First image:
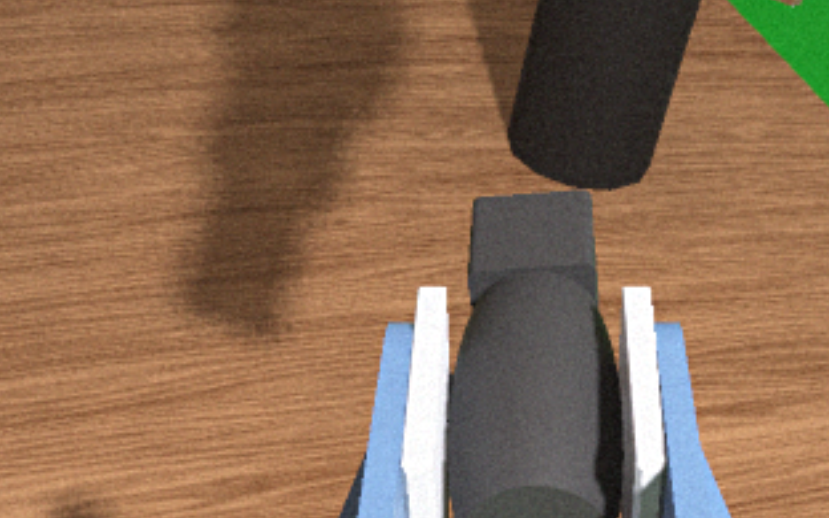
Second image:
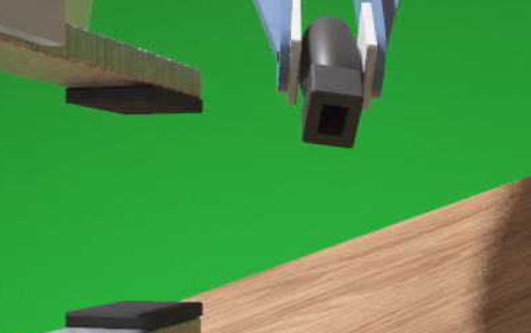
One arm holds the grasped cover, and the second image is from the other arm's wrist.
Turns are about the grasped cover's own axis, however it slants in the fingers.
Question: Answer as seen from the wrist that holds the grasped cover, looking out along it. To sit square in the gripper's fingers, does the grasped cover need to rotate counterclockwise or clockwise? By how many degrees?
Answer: clockwise, 5°
